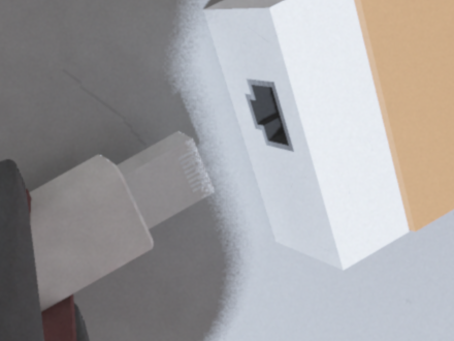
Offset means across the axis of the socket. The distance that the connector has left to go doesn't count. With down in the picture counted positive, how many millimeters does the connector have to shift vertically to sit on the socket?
-1.2 mm
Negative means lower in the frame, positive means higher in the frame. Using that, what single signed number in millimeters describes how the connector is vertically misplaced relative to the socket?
-1.2 mm
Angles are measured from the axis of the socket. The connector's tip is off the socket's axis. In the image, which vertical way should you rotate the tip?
Down
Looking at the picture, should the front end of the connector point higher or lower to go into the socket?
lower
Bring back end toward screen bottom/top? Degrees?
Toward screen top, 2°
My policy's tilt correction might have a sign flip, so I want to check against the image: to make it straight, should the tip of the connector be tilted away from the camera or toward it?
The tip should be tilted away from the camera.
